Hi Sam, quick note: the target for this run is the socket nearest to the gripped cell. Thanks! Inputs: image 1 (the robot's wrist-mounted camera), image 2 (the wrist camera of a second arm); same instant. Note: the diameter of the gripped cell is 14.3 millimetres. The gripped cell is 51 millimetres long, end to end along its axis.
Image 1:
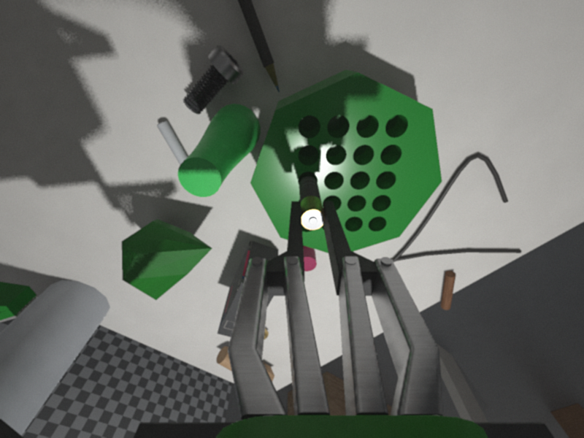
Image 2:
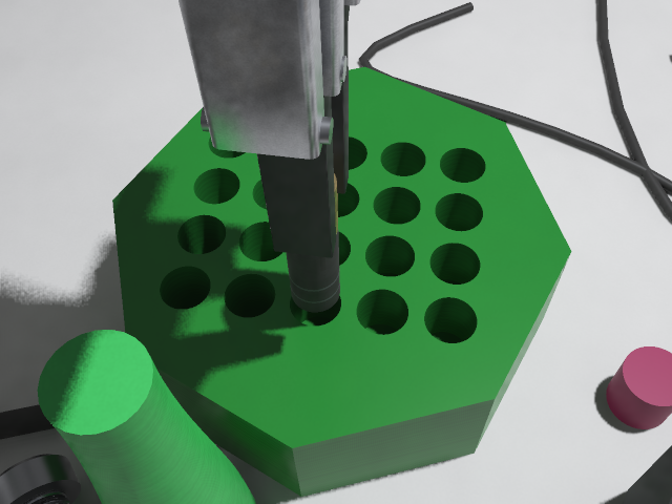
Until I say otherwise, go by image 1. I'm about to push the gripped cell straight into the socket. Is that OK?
Yes. It's lined up and straight, so slide it straight in.
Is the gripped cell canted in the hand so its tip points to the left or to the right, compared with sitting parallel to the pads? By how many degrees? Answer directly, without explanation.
0°
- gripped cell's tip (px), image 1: (308, 185)
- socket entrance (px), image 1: (307, 181)
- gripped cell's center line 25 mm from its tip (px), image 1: (310, 200)
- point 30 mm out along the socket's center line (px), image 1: (310, 198)
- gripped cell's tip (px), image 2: (315, 291)
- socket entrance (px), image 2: (315, 303)
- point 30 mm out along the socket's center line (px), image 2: (310, 246)
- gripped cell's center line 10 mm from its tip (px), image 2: (314, 273)
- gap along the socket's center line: 6.7 mm
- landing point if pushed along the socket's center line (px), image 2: (316, 303)
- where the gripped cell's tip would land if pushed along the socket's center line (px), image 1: (307, 181)
